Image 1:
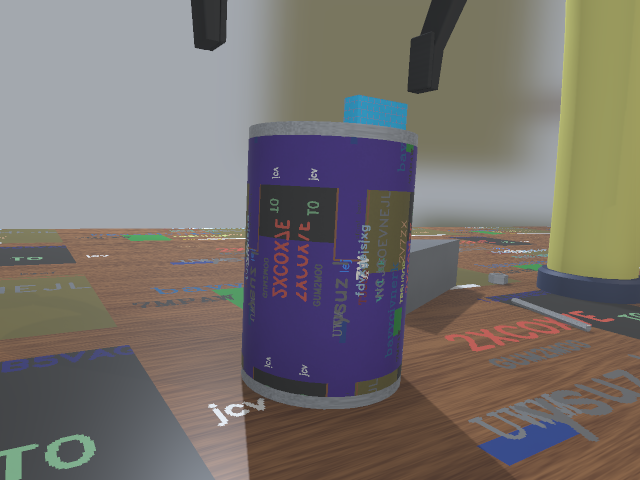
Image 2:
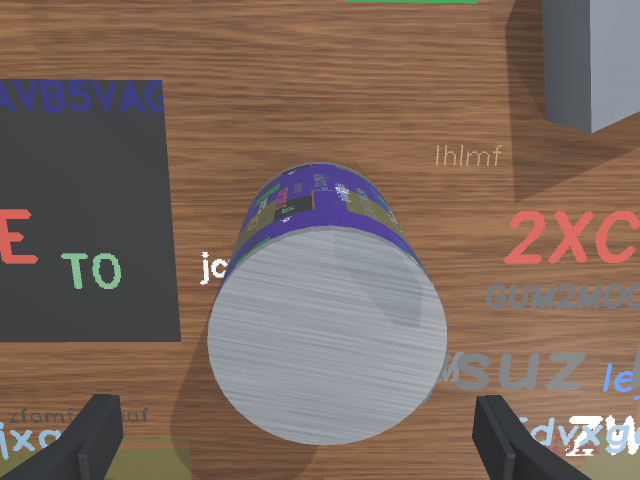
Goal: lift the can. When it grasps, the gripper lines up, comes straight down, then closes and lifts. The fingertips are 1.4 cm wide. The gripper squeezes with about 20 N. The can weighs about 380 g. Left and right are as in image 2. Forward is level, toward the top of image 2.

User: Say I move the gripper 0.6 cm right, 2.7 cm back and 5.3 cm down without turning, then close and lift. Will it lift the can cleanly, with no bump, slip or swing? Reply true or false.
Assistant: false

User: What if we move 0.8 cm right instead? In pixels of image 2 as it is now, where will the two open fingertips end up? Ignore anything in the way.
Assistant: [153, 415] and [504, 415]

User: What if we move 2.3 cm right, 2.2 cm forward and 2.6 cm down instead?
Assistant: [216, 300] and [528, 303]

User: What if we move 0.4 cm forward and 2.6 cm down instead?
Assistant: [146, 355] and [451, 356]

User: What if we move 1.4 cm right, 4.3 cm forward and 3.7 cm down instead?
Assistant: [188, 224] and [495, 228]
